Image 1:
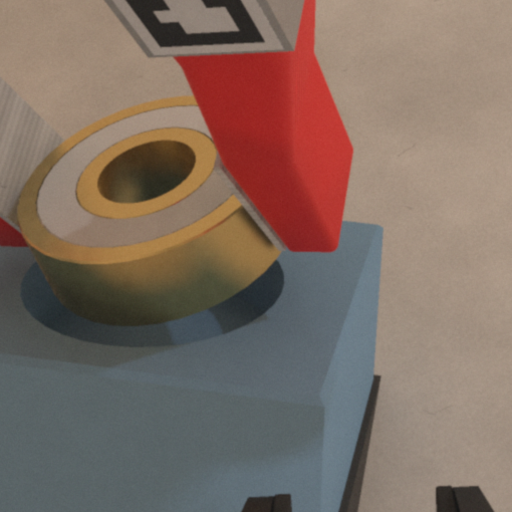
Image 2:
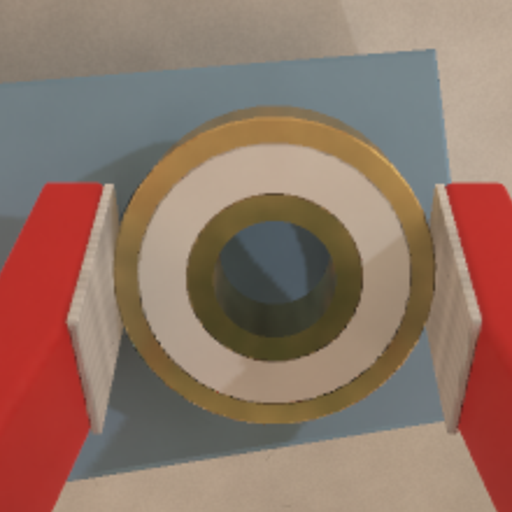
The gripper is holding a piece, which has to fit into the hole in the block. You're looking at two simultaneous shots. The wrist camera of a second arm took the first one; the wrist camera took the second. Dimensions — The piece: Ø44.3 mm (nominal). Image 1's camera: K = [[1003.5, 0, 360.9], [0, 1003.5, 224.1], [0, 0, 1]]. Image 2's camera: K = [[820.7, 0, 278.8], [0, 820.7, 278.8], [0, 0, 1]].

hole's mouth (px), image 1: (155,278)
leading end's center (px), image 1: (172,233)
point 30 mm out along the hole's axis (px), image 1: (148,116)
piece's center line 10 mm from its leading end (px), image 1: (154,188)
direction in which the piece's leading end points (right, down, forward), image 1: [0.19, 0.75, 0.63]
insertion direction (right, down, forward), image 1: [-0.05, 0.91, 0.42]
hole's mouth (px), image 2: (252,270)
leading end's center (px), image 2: (274,252)
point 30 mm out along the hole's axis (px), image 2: (285,266)
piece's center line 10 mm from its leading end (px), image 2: (274,272)
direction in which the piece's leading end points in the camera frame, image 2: [-0.01, -0.31, 0.95]
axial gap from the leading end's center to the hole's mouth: 8.1 mm
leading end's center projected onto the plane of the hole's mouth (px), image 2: (266,254)
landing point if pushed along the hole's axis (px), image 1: (173,274)
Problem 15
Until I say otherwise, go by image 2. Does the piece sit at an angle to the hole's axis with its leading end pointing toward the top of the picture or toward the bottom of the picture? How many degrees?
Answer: up, 18.2 degrees
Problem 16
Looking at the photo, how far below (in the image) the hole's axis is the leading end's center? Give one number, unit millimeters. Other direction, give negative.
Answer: -2.6
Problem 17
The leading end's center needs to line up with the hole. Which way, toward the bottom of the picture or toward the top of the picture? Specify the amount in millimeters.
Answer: down, 2.6 mm
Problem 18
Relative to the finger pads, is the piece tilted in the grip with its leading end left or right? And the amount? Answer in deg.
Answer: 0.0 degrees
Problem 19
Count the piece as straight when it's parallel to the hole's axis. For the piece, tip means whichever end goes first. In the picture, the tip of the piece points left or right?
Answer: right
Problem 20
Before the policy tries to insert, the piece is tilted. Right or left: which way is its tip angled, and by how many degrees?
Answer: Right, 9.1 degrees
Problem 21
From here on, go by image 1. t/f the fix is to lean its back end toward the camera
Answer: false
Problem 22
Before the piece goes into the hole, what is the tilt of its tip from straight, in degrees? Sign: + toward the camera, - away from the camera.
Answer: -12.5°
